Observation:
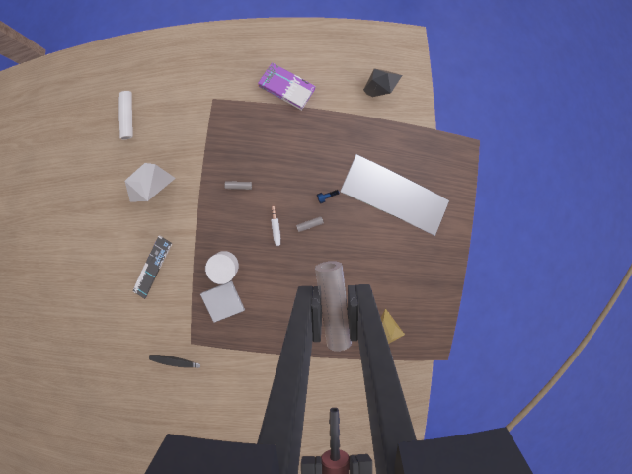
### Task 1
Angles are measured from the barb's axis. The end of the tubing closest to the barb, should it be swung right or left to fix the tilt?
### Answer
It should be swung left.

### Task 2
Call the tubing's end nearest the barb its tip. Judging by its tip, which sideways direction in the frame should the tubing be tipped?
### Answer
Left

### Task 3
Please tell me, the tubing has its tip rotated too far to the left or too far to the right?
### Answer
Too far to the right.

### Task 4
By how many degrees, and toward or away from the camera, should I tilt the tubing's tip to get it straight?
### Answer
7 degrees, toward the camera.

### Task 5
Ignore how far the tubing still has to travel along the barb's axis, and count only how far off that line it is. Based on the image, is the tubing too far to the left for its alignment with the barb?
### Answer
No

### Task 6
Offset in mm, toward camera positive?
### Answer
-1.0 mm

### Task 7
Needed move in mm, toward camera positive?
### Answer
1.0 mm
